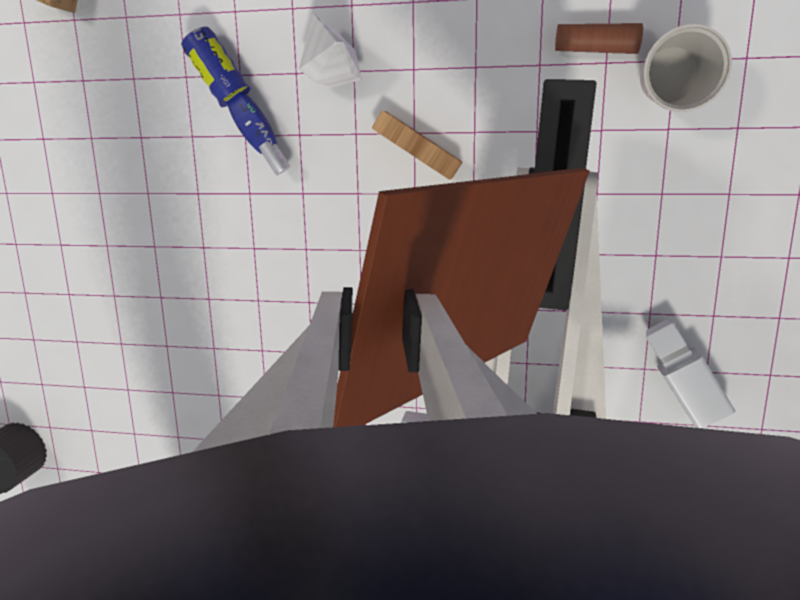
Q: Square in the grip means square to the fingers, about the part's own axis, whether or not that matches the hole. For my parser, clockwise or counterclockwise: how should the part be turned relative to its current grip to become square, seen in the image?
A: counterclockwise

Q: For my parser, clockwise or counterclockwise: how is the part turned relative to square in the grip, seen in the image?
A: clockwise

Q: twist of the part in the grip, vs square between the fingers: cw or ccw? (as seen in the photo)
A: cw

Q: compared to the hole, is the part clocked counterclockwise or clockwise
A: clockwise

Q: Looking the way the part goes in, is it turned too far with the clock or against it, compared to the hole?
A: With it

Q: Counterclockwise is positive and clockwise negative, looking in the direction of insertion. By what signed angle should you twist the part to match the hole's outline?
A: +14.6°

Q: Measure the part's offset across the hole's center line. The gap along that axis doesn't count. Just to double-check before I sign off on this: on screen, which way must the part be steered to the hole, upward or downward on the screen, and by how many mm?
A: Upward, 19.4 mm

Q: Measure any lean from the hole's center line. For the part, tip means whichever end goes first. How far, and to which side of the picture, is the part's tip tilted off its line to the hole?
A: 28.0° to the right

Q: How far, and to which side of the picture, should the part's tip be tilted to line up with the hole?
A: 28.0° to the left

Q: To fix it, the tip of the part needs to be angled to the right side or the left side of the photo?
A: It needs to be angled to the left side.
